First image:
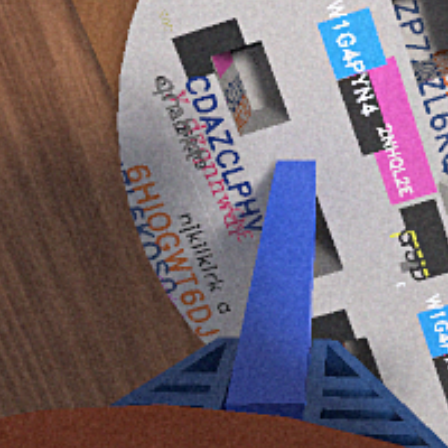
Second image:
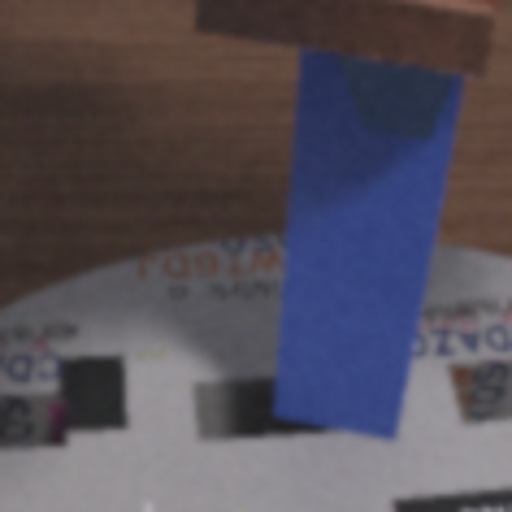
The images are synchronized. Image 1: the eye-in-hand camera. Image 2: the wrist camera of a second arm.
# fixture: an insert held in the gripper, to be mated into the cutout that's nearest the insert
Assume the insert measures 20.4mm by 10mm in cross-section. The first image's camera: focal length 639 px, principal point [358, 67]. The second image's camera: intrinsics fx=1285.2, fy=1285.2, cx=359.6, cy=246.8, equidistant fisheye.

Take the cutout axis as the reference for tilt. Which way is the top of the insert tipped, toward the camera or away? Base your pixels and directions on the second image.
toward
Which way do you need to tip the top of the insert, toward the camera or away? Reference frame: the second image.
away
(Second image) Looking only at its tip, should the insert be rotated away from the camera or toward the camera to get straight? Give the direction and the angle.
Toward the camera, 3°
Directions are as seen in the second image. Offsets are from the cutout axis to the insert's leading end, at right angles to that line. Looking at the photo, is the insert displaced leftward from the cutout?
No
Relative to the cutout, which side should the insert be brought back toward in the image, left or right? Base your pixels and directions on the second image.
Left
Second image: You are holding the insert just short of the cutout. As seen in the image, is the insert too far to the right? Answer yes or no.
Yes
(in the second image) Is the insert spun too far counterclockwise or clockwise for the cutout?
Clockwise
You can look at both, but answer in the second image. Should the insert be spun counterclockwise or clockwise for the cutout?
Counterclockwise
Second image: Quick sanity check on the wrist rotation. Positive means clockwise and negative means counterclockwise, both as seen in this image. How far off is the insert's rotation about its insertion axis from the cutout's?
20°
